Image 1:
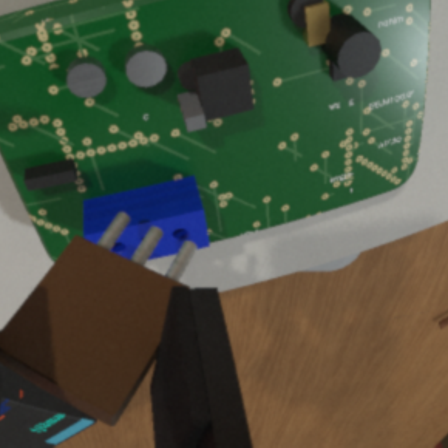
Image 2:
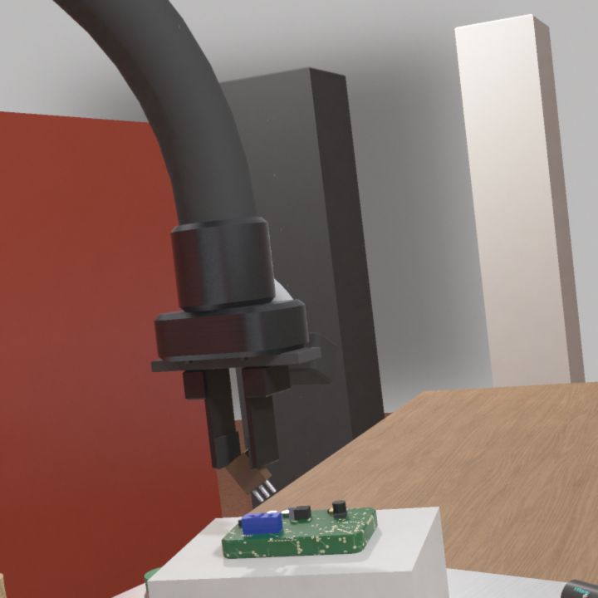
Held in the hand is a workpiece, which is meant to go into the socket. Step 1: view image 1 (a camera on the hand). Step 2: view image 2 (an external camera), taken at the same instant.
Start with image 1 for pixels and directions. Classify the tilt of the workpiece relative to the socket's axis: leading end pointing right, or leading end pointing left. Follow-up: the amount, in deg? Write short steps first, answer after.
Leading end at x=156, y=231
20 mm back along its center line: x=79, y=349
If it were straight, that would be at x=175, y=355
The difference has a component of 96.4 px left
At about 8.81 px/mm, that's 96.4 / 8.81 = 10.9 mm
Its tail end leans asin(10.9 / 20) = 33° that way, so its leading end points right
=> 33° right

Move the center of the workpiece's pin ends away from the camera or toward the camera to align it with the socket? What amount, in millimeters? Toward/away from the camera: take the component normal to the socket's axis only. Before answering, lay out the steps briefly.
Image 1: leading end at x=156, y=231, socket at x=148, y=242
Image 2: leading end at x=268, y=496, socket at x=261, y=515
Let g be the gap along the axis, d the offset away from image 1's camera, and s the offset to the right in image 1
s ≈ 1.4 mm
In image 1 it looks -1.3 mm out along the axis: 0.73 g + 0.68 d - 0.01 s = -1.3
In image 2 it looks 9.1 mm out along the axis: 0.97 g - 0.23 d - 0.1 s = 9.1
Solving: g = 7.2 mm, d = -9.7 mm
=> 9.7 mm away

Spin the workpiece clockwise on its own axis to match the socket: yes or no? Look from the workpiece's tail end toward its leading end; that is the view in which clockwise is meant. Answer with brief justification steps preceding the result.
Across its leading end, its midline runs from x=118, y=214 to x=196, y=248
Matched to the socket, that would run from x=119, y=222 to x=196, y=240
So it's rolled about 16° clockwise
=> no

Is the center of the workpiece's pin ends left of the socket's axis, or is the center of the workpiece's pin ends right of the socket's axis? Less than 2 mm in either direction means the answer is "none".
none

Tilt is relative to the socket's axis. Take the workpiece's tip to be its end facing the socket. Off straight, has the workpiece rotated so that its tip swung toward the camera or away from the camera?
Toward the camera

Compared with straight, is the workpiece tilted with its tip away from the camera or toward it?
It's tilted with its tip toward the camera.
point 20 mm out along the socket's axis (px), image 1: x=162, y=347
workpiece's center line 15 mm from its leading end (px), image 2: x=250, y=473
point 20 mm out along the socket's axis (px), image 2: x=256, y=477
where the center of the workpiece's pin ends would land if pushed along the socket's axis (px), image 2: x=270, y=510
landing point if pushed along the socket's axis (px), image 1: x=151, y=196

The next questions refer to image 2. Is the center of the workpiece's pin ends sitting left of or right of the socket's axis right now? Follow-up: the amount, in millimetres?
5.0 mm right
